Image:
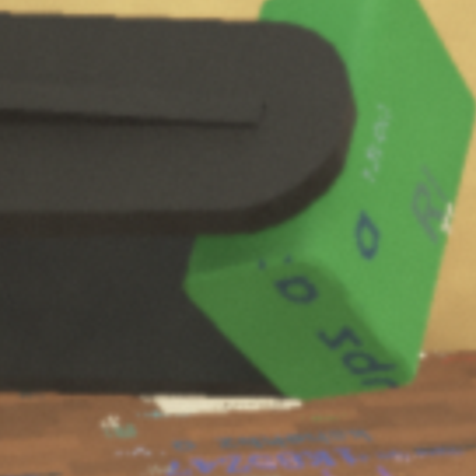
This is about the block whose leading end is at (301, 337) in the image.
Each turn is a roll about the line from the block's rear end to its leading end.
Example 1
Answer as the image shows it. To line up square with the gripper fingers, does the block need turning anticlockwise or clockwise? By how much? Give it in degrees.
clockwise, 19.7 deg
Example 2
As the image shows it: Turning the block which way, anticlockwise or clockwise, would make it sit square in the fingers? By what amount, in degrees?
clockwise, 19.7 deg
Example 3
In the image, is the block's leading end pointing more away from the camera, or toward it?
toward
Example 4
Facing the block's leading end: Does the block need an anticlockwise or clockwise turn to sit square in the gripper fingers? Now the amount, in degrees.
clockwise, 19.7 deg
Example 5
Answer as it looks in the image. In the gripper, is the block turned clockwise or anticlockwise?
anticlockwise
